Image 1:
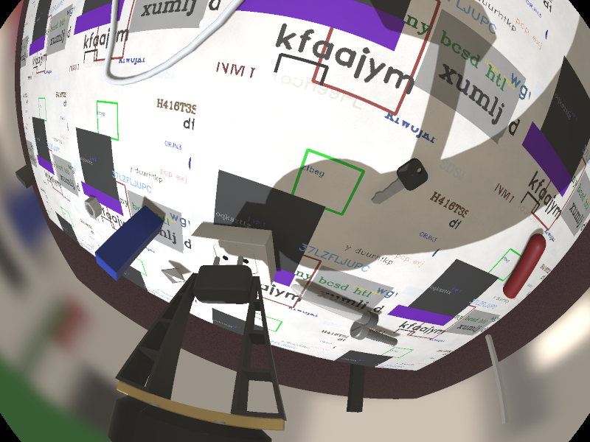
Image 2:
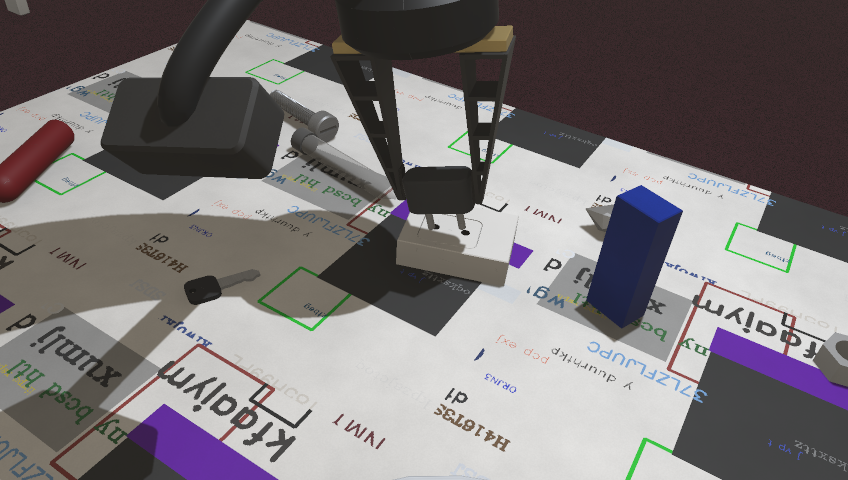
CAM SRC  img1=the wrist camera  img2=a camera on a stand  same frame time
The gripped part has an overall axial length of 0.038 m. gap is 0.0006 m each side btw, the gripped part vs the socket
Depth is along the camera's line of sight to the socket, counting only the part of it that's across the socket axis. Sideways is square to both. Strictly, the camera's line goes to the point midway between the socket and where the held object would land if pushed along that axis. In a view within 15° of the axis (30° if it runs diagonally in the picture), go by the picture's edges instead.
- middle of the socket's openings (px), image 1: (235, 259)
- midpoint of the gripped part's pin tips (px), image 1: (229, 257)
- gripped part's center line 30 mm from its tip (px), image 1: (222, 287)
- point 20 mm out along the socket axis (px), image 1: (226, 277)
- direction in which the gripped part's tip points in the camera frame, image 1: [-0.07, -0.57, 0.82]
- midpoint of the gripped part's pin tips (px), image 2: (447, 228)
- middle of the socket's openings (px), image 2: (450, 229)
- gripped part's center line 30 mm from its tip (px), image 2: (438, 185)
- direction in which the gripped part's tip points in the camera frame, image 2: [0.18, 0.80, 0.57]
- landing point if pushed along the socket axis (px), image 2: (445, 239)
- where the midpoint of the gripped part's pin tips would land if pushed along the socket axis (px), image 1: (233, 250)
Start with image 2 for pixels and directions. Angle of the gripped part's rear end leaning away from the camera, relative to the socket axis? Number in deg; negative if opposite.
2
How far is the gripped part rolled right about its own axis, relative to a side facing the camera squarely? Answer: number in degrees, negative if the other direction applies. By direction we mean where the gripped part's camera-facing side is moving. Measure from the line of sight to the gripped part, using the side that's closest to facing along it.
-20
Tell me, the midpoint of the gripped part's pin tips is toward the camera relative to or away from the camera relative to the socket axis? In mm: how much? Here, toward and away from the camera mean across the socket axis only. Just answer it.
toward, 11 mm
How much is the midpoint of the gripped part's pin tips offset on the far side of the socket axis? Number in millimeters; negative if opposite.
-11
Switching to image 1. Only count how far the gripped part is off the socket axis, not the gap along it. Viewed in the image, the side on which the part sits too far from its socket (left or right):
Left
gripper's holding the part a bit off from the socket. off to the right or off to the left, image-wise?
to the left
